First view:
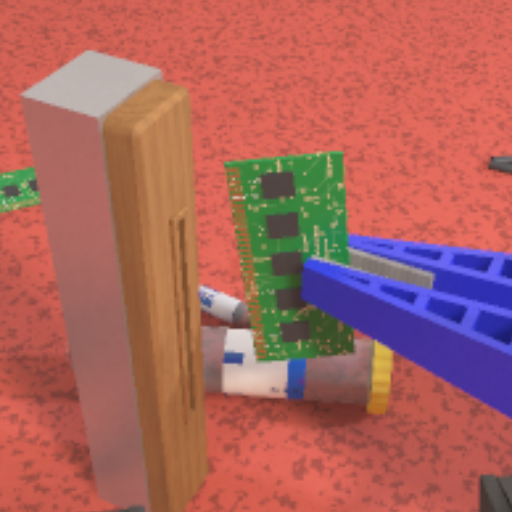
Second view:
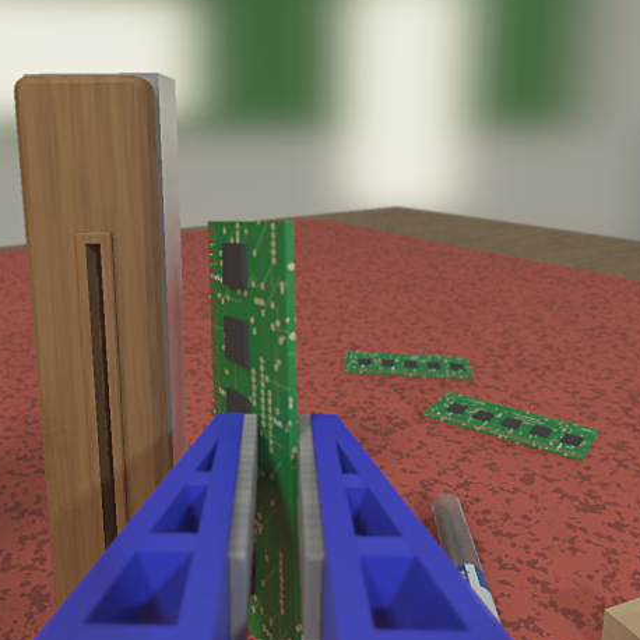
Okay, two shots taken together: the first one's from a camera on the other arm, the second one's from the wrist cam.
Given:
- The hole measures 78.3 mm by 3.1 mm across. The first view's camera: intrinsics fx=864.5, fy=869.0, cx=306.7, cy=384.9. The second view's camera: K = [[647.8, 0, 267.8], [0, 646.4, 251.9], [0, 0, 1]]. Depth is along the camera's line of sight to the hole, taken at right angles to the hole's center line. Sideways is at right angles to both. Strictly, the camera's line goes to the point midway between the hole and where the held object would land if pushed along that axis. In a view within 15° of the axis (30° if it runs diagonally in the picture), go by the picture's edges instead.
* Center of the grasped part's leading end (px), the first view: [241, 271]
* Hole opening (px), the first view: [187, 326]
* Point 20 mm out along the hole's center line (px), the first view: [245, 347]
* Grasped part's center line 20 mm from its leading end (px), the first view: [303, 265]
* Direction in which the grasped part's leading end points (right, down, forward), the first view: [-1.00, 0.09, 0.03]
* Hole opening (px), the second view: [103, 419]
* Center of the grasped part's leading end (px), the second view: [216, 405]
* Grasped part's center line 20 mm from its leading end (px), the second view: [256, 434]
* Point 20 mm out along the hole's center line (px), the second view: [75, 467]
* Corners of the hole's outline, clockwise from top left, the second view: [85, 244], [100, 244], [119, 576], [106, 575]
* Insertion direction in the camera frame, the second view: [0.02, -0.20, 0.98]
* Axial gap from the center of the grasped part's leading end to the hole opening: 6 mm
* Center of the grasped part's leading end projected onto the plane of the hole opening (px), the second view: [218, 394]
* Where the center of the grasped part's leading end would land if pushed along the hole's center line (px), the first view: [226, 266]
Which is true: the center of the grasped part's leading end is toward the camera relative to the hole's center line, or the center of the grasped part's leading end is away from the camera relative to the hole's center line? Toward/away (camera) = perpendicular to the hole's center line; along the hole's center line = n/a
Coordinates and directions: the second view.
Toward
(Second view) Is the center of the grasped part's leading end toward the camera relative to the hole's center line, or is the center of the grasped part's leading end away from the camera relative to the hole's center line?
Toward
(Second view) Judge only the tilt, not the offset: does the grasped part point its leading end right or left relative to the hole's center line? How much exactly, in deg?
21.2° left
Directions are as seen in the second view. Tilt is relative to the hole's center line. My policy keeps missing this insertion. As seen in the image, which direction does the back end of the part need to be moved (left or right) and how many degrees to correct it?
Left, 21.2 degrees
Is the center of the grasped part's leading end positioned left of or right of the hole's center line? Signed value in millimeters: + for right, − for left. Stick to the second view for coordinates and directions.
21
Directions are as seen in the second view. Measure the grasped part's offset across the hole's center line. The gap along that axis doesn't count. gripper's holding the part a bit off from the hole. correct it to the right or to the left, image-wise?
to the left
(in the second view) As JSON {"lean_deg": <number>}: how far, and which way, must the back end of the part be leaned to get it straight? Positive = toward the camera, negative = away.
{"lean_deg": -18.6}
